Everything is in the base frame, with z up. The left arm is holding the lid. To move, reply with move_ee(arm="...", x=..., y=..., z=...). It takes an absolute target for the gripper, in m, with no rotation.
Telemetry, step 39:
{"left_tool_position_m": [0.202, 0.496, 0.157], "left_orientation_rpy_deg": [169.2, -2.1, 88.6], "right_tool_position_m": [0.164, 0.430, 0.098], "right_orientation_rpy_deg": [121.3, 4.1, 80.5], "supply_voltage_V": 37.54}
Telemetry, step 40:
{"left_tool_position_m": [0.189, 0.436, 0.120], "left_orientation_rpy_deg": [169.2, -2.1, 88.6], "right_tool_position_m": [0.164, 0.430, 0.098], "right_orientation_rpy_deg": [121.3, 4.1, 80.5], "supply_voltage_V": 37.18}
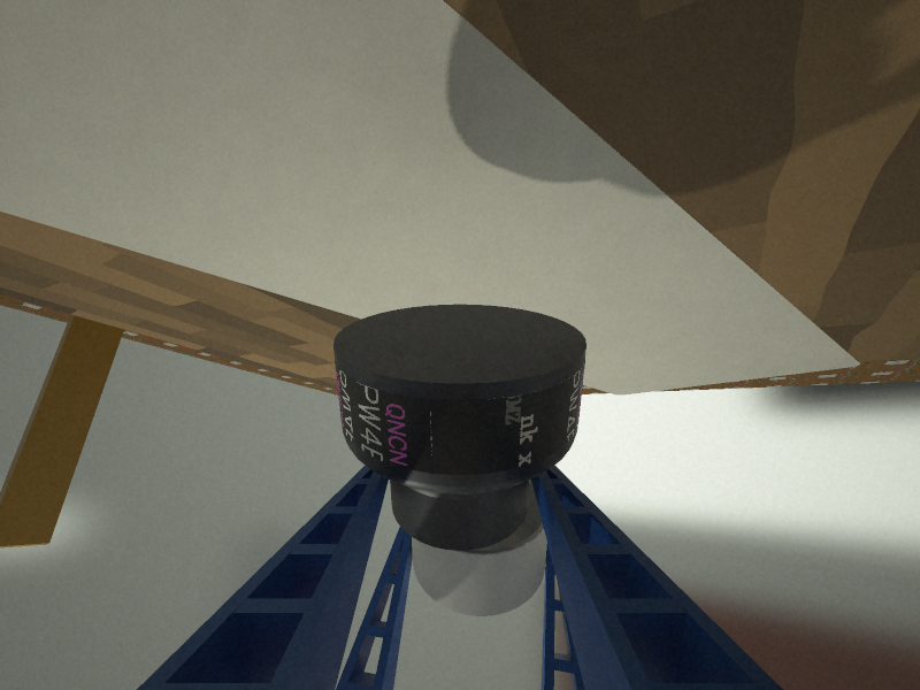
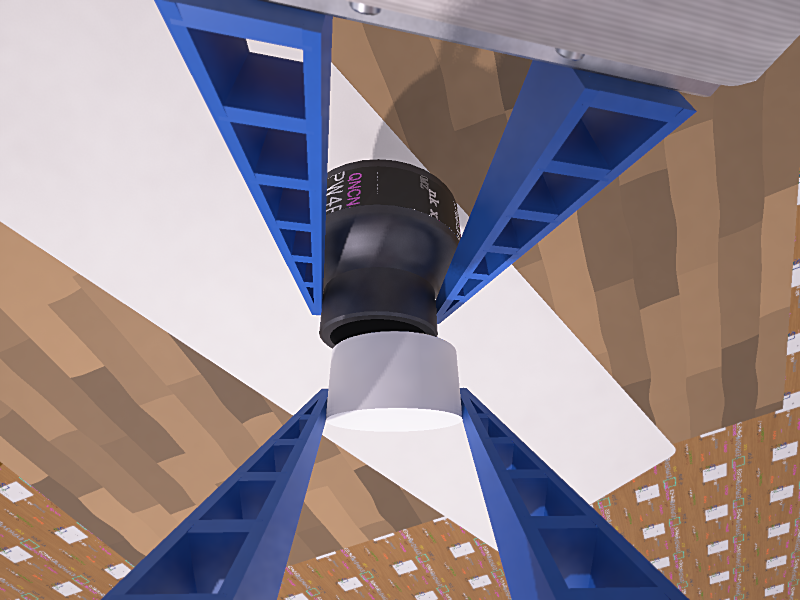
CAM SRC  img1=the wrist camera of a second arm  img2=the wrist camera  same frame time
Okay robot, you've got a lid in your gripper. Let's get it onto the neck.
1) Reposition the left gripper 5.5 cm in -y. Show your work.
Now at [0.189, 0.436, 0.120]
Move by [0.000, -0.055, 0.000]
x: 0.189 + 0.000 = 0.189
y: 0.436 - 0.055 = 0.381
z: 0.120 + 0.000 = 0.120
=> move_ee(arm="left", x=0.189, y=0.381, z=0.120)
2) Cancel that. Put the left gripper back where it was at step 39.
move_ee(arm="left", x=0.202, y=0.496, z=0.157)
